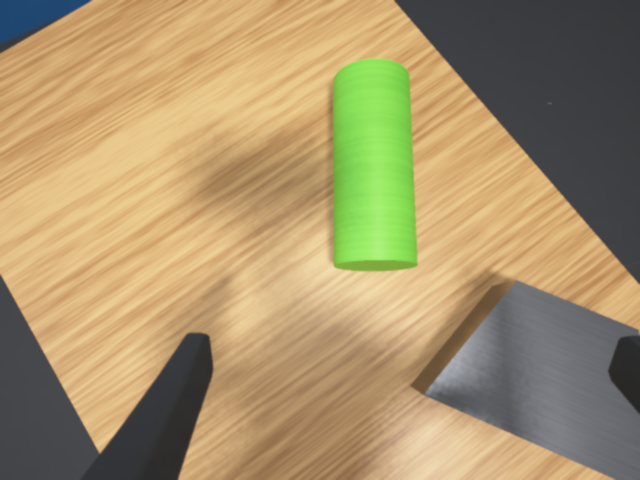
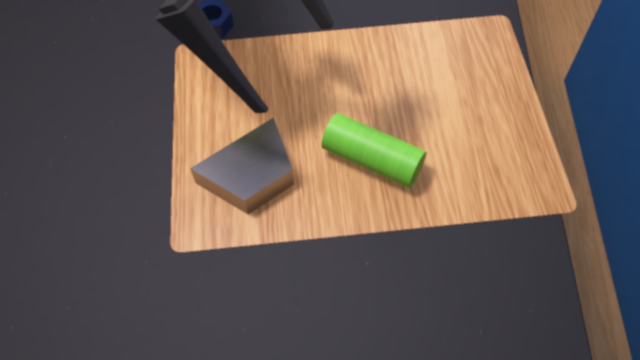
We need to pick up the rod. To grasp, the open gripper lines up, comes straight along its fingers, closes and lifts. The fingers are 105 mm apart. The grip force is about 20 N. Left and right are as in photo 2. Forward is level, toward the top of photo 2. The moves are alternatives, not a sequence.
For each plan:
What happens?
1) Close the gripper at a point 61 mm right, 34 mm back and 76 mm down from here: It's held firmly, and lifts cleanly.
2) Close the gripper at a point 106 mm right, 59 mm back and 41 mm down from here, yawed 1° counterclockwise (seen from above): The fingers miss it, and close on air.
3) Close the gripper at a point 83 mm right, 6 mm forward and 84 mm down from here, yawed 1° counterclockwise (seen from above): A finger hits the rod on the way in.
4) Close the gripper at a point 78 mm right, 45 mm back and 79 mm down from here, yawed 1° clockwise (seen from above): It's held firmly, and lifts cleanly.
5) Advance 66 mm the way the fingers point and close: It slips out of the fingers as they lift.
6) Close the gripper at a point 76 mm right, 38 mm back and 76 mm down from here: It's held firmly, and lifts cleanly.
